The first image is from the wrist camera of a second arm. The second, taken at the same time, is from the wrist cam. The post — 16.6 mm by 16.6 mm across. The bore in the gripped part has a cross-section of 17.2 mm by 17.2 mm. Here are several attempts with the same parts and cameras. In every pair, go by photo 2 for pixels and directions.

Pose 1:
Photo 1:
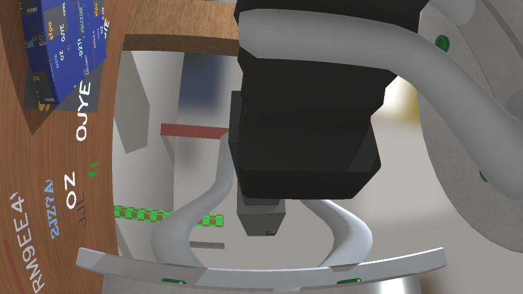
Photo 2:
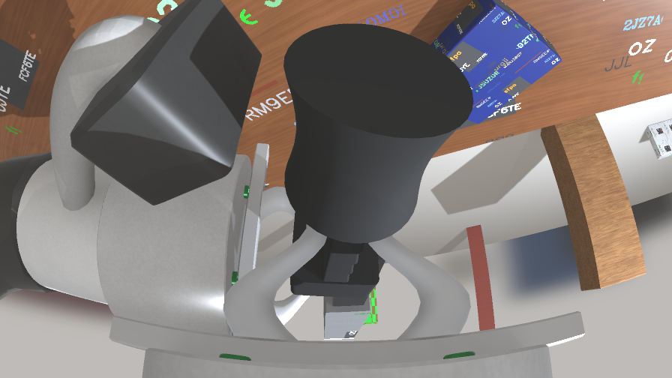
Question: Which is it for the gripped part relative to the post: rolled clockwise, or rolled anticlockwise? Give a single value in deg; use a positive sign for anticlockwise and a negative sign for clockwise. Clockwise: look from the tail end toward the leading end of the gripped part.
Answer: -2.8
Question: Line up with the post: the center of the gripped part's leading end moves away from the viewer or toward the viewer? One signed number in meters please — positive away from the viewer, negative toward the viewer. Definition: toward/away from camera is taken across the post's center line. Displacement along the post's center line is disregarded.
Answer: +0.0107
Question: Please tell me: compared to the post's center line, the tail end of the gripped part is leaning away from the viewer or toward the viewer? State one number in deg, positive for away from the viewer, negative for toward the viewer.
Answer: +0.9
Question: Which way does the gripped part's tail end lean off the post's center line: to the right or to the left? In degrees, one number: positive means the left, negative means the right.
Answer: -4.4
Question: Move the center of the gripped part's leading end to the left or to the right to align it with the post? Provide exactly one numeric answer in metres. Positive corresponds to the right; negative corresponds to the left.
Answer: +0.0089
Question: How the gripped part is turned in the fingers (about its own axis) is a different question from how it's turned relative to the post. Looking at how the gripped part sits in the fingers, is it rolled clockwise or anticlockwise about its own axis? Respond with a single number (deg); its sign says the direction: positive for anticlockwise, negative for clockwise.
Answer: 0.0
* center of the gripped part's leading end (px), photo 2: [330, 260]
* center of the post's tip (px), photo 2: [360, 238]
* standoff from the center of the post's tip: 0.0011 m

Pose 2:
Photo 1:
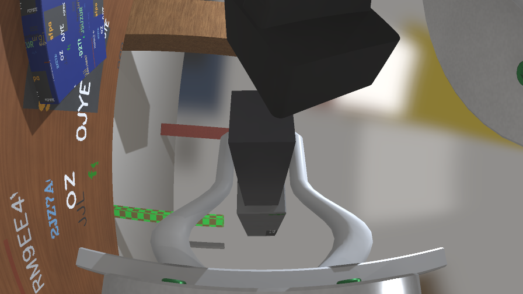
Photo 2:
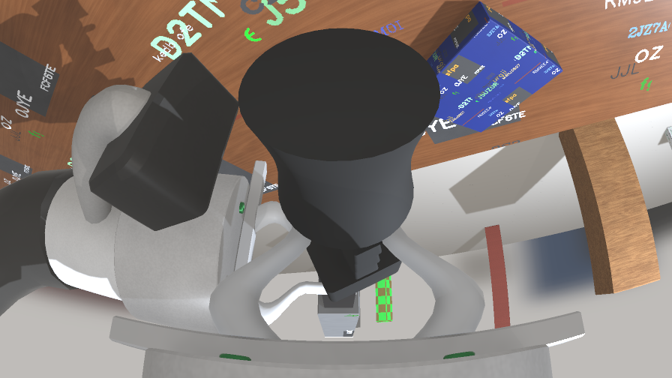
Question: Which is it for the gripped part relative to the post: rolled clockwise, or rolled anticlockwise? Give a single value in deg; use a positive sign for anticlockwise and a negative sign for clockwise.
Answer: +25.0
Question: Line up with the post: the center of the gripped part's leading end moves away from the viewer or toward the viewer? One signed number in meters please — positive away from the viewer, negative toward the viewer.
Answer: +0.0082
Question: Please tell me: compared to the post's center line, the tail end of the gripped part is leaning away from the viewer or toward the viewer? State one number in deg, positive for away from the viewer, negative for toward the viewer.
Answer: -3.0
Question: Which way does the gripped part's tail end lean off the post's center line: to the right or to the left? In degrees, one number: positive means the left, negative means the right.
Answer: +3.0
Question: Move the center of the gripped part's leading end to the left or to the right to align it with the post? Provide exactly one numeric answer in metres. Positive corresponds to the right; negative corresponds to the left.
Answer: -0.0043
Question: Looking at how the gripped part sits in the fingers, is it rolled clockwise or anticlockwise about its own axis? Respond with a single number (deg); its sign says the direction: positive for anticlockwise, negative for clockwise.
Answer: +25.0
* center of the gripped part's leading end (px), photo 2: [350, 255]
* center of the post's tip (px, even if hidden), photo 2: [338, 251]
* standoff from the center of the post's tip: 0.0164 m

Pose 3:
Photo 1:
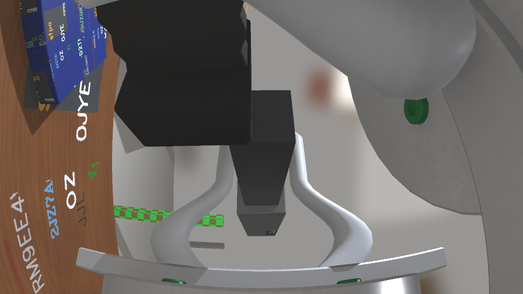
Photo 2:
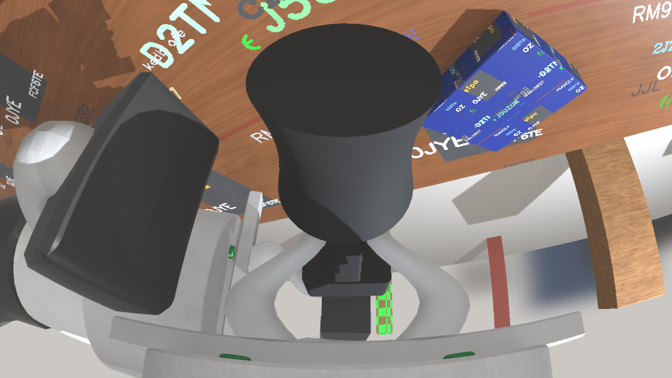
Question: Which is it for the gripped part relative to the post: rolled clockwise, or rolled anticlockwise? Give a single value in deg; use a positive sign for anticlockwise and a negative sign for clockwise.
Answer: +0.9
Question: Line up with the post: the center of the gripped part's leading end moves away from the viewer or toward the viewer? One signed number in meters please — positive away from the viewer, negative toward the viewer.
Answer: -0.0150
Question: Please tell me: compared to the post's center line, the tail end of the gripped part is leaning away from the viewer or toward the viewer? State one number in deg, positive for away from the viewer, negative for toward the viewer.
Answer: -1.0
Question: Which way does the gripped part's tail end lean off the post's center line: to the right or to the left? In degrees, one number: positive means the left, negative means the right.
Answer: +1.7
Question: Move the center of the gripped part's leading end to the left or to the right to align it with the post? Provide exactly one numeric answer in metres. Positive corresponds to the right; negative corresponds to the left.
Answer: +0.0013
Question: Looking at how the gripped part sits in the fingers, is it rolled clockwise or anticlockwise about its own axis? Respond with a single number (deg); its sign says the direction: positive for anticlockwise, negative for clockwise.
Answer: 0.0
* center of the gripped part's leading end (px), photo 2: [346, 260]
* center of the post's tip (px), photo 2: [346, 309]
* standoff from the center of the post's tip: 0.0073 m

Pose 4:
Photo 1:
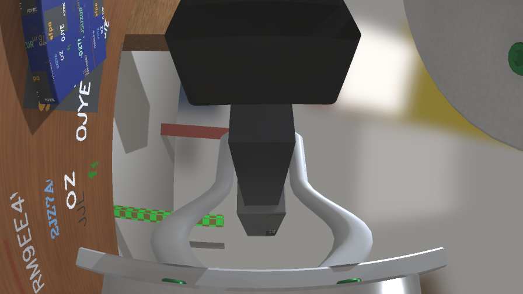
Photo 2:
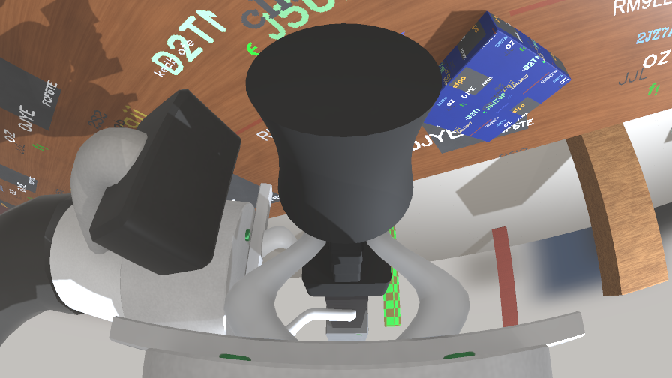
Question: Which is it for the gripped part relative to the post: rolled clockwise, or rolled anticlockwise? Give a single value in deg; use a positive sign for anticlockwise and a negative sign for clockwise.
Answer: 0.0
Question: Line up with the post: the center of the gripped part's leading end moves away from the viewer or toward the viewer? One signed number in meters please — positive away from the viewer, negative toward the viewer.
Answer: 0.0000
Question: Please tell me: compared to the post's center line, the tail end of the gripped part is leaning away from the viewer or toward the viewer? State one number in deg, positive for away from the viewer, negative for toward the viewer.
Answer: 0.0
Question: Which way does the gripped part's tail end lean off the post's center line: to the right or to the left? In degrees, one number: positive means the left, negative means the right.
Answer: 0.0
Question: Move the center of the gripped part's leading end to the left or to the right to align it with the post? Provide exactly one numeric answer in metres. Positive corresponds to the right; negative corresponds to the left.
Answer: 0.0000
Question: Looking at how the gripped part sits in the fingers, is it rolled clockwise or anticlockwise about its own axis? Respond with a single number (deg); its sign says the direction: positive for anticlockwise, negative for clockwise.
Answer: 0.0
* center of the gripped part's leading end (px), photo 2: [346, 260]
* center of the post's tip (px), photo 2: [346, 279]
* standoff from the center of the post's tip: 0.0206 m

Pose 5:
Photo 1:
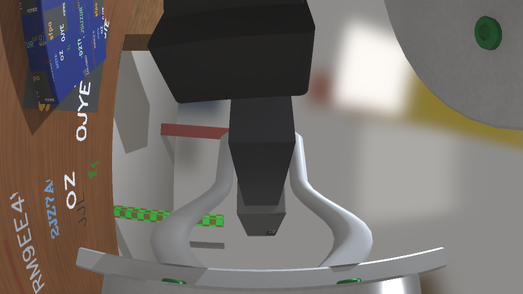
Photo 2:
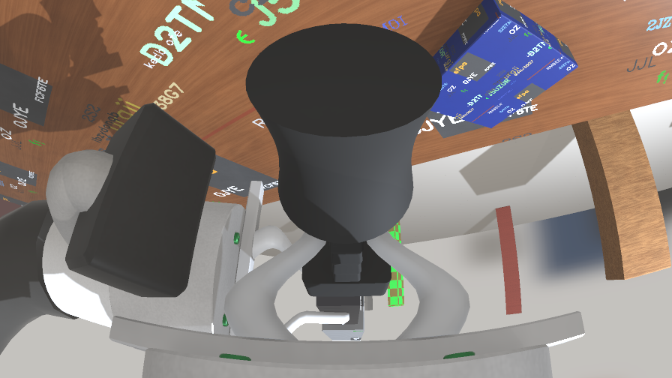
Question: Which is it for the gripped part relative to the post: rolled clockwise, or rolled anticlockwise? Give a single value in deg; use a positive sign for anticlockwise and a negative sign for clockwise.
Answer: 0.0
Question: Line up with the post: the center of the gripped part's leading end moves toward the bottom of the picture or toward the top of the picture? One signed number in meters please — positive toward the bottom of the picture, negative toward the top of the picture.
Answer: +0.0042
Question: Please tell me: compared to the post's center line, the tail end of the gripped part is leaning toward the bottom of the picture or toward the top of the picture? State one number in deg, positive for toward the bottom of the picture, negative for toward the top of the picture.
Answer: -4.0
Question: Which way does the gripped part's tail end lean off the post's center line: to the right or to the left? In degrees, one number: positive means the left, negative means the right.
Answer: -1.0
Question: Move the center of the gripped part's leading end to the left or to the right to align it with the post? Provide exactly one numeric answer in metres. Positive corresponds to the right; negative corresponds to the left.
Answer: -0.0036
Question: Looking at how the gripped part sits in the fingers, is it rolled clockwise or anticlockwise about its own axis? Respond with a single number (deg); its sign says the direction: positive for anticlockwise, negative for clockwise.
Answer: 0.0
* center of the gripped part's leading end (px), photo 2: [346, 260]
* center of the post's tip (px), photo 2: [338, 284]
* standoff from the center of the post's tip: 0.0174 m
